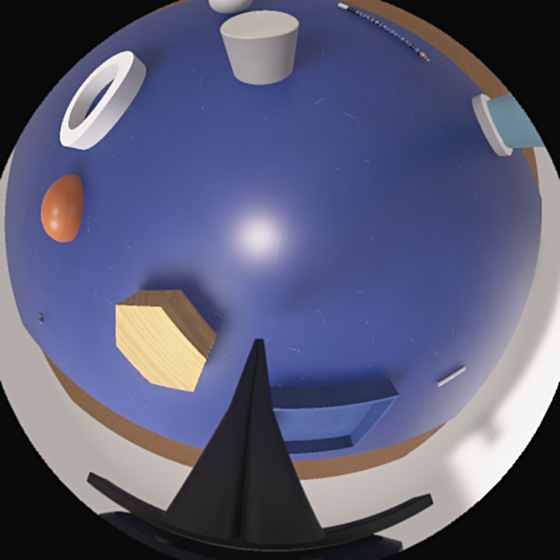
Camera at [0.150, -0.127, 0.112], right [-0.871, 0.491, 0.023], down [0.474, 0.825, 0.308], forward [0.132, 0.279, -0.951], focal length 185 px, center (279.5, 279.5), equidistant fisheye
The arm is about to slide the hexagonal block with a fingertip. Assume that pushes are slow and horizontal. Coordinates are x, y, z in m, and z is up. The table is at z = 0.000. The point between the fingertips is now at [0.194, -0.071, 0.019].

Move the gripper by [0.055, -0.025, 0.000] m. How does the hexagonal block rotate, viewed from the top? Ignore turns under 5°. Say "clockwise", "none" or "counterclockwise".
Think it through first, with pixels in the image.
The push goes from [259, 340] to [176, 341].
In the image, it goes mostly left.
The center of mass is at [162, 342]. Projected to the push's height, it's at [159, 345].
The push's line passes through the center of mass.
Pushing left, through the center of mass, slides it with almost no turn.
Answer: none
